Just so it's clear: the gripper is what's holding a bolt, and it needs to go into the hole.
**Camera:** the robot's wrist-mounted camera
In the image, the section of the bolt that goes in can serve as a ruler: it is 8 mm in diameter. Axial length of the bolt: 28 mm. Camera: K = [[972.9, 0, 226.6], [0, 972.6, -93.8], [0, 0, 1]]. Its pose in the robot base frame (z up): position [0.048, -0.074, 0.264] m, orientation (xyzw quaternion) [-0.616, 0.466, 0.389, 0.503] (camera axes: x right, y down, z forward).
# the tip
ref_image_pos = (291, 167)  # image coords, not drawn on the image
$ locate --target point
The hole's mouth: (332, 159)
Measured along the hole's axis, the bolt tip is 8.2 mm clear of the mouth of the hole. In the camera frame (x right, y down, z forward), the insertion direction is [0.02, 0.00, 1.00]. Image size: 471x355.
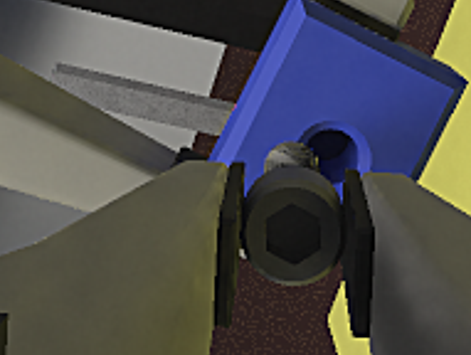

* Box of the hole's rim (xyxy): [304, 131, 360, 187]
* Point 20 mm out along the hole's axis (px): (345, 199)
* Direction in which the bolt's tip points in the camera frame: [0.06, 0.00, 1.00]
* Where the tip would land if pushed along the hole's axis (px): (289, 152)
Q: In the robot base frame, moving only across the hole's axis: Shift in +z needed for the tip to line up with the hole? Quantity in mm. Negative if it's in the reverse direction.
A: -6.4
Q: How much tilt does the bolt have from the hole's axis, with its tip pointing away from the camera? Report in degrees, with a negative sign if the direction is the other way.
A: +1
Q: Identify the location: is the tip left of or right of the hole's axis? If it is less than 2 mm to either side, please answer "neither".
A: Left
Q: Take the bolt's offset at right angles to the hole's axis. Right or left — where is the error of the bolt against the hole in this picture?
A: Left
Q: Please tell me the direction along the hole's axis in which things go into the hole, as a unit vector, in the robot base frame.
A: [0.00, 0.98, -0.21]
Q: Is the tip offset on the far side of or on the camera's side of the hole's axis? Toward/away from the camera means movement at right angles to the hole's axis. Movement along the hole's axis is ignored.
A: Camera's side
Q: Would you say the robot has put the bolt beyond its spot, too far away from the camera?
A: No
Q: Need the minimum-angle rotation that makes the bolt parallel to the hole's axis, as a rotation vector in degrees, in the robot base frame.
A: [2, 0, 1]
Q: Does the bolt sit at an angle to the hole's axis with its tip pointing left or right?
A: Right
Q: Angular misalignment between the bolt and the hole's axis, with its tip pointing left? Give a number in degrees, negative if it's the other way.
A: -2
